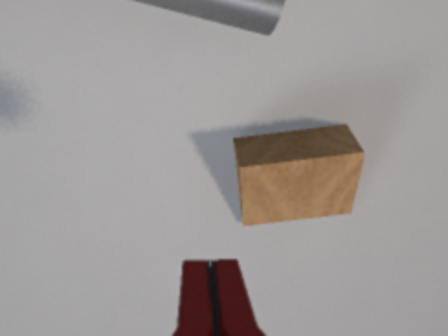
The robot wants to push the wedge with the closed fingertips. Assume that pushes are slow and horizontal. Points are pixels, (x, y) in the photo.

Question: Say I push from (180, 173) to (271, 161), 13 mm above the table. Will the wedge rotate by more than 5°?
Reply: Yes.
